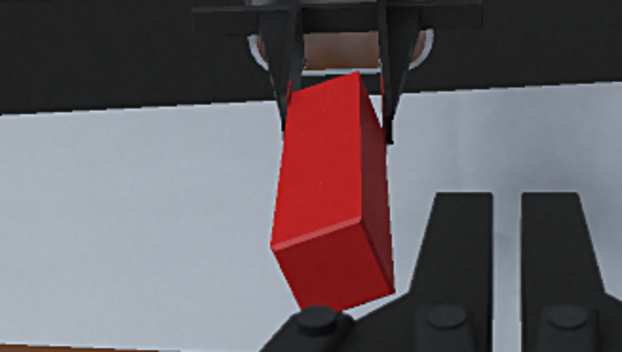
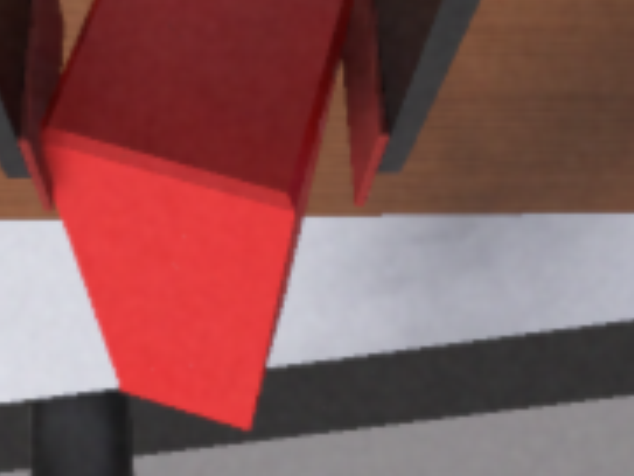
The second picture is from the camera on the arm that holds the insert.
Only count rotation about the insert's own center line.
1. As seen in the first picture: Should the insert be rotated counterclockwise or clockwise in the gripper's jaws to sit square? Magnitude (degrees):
18° clockwise
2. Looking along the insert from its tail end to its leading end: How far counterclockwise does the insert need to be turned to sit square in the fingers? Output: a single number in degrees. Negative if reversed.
18
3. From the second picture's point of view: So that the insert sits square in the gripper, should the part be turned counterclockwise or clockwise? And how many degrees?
18° counterclockwise
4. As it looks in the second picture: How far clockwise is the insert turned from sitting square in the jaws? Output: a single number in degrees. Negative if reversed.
18
